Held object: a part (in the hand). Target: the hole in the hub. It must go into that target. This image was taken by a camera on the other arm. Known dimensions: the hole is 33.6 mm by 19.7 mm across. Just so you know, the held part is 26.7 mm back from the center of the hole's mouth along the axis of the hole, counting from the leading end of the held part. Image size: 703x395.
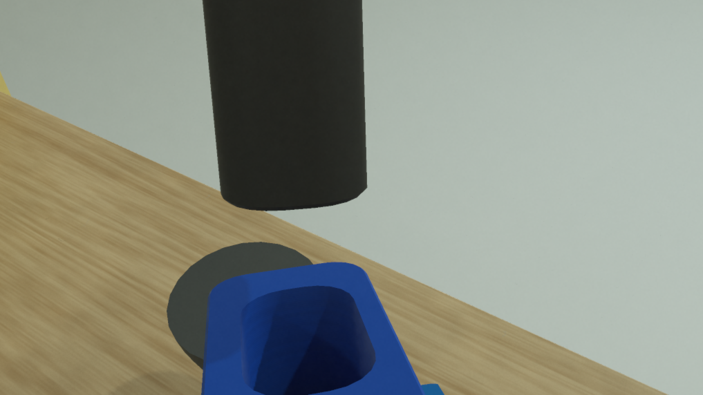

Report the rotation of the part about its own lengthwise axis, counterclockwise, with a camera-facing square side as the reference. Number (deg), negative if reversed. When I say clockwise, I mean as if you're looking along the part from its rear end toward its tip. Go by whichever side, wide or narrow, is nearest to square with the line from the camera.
3

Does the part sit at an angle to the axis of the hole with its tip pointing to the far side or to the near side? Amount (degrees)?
near side, 1 deg

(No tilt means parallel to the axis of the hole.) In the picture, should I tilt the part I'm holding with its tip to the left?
No

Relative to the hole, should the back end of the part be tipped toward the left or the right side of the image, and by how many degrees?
Toward the left side, 3 degrees

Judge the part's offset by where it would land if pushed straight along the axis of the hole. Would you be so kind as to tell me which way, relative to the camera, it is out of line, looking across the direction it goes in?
Toward the camera

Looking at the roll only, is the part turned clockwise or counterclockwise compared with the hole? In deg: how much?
clockwise, 1 deg

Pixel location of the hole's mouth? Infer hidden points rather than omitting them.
(303, 333)

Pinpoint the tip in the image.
(290, 175)

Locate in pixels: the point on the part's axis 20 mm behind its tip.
(281, 31)

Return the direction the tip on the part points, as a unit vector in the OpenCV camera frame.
[0.03, 0.96, 0.29]

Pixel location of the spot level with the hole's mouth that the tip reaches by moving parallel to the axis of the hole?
(309, 340)

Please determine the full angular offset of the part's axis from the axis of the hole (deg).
3 deg
